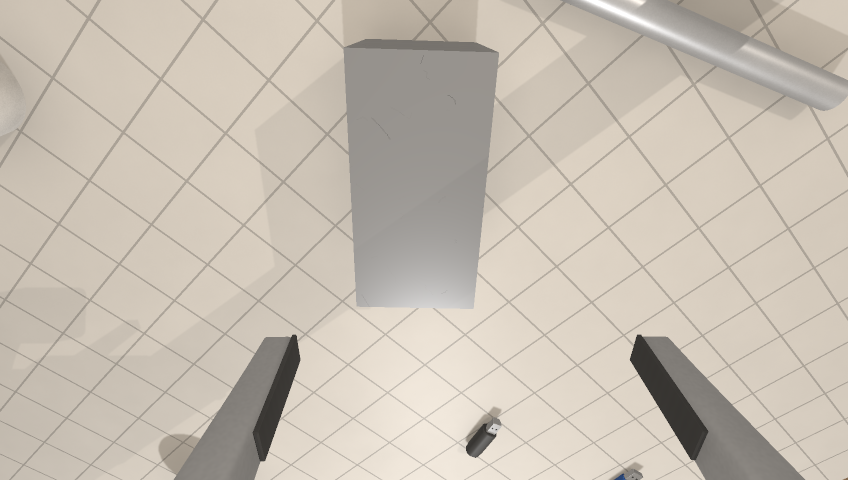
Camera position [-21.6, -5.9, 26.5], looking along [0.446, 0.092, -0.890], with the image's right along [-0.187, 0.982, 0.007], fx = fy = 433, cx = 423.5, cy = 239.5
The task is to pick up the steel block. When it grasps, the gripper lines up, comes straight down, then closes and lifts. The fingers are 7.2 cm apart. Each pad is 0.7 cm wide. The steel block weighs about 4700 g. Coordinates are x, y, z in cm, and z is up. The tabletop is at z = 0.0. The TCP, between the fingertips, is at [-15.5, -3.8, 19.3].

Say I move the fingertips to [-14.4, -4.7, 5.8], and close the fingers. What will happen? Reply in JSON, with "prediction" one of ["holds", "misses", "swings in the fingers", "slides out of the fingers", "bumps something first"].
{"prediction": "slides out of the fingers"}
